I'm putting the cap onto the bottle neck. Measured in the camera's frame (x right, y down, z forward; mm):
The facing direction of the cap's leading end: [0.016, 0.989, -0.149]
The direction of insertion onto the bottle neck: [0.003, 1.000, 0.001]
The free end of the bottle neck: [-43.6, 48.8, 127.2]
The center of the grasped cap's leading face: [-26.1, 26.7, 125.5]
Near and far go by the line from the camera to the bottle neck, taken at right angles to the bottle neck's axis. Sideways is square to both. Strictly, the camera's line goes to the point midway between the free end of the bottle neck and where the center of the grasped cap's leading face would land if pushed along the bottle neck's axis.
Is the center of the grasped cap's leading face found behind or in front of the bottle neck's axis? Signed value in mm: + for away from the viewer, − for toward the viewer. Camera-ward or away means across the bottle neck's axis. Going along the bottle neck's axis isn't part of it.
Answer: -6.3
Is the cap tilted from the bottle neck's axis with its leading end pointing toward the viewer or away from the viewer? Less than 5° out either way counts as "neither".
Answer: toward
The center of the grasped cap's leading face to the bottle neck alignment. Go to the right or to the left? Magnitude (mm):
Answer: left, 16.4 mm
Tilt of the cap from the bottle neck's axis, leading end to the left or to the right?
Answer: left
